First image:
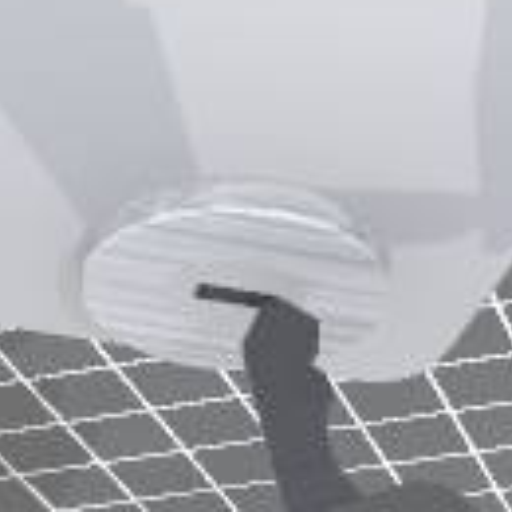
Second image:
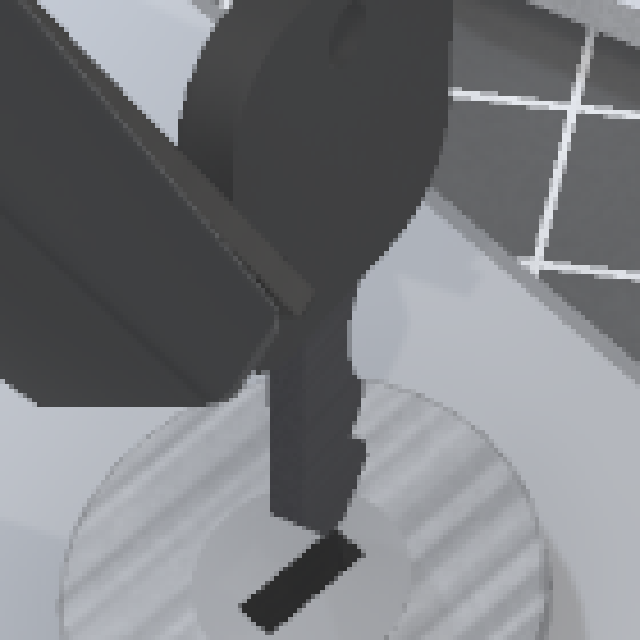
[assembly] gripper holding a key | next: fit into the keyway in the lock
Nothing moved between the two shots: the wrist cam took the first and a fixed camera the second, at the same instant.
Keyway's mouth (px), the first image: (235, 296)
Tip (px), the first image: (272, 309)
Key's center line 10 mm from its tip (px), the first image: (302, 414)
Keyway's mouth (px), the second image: (301, 581)
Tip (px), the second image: (319, 519)
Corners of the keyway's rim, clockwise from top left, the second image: (237, 607), (334, 526), (365, 554), (269, 636)
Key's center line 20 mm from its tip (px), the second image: (319, 270)
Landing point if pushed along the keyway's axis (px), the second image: (322, 531)
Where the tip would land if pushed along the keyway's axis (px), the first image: (272, 293)
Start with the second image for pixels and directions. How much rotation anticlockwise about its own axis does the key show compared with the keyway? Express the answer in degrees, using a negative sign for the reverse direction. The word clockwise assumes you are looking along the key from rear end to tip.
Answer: 19
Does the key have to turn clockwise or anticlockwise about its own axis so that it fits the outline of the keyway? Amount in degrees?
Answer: 19° clockwise
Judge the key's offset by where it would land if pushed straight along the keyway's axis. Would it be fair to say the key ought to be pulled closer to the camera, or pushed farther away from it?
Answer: pulled
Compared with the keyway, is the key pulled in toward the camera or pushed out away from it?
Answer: Pushed out
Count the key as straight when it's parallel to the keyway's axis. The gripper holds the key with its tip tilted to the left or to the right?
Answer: The tip is tilted to the left.
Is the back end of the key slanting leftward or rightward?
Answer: It slants rightward.
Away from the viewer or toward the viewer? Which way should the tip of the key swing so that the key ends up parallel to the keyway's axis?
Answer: Away
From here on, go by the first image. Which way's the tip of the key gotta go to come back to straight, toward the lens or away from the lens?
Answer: Toward
